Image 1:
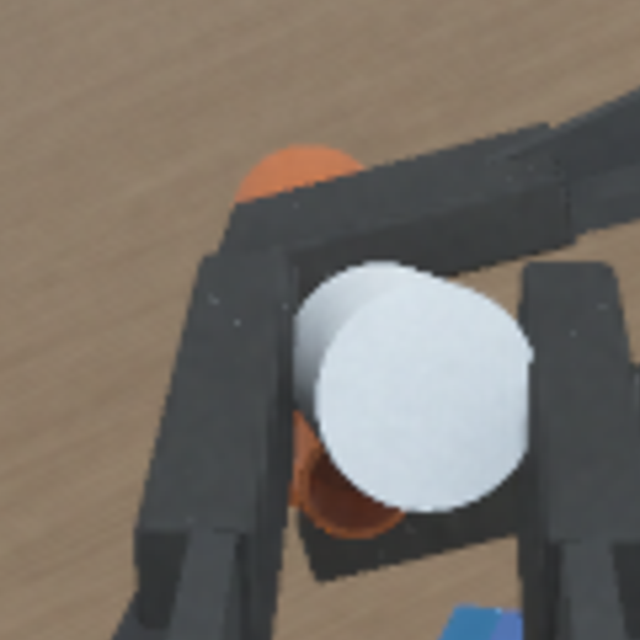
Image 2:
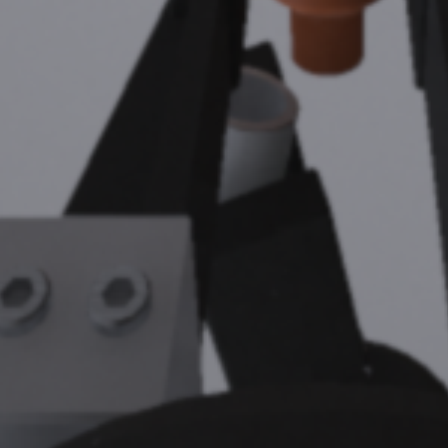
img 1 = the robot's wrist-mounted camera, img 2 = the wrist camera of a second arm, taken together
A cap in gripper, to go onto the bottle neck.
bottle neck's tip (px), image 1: (358, 483)
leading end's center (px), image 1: (379, 359)
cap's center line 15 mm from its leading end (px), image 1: (406, 379)
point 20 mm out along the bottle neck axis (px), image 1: (377, 581)
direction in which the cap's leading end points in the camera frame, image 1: [-0.18, 0.03, 0.98]
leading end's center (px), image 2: (244, 95)
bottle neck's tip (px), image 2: (327, 54)
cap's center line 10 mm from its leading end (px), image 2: (231, 152)
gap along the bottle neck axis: 3.7 mm
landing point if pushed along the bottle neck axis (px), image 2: (243, 75)
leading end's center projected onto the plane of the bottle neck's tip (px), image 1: (376, 346)
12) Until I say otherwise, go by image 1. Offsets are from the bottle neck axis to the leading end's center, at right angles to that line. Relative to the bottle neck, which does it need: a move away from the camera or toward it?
away
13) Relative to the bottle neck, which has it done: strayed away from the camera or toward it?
toward
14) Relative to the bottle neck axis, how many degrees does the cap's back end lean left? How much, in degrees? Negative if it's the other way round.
-6
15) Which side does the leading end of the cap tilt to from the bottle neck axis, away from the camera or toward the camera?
away
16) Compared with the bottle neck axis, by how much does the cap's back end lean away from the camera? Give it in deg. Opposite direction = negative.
-13
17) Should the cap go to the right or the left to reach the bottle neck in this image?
The left
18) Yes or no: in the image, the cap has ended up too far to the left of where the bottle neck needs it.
No
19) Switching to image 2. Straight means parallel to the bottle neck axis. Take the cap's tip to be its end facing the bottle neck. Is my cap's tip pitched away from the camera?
Yes.
